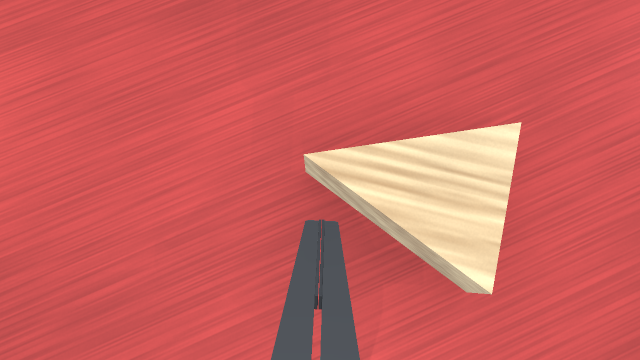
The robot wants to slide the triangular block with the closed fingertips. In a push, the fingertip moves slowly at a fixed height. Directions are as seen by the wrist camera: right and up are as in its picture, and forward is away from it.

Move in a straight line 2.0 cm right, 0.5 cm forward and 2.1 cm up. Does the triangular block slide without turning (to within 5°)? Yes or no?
No

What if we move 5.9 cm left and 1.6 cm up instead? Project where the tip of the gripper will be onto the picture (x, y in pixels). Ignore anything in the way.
[150, 179]

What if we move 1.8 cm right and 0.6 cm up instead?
[373, 207]

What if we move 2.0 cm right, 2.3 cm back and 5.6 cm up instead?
[390, 44]

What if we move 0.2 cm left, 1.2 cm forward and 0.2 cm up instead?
[315, 217]
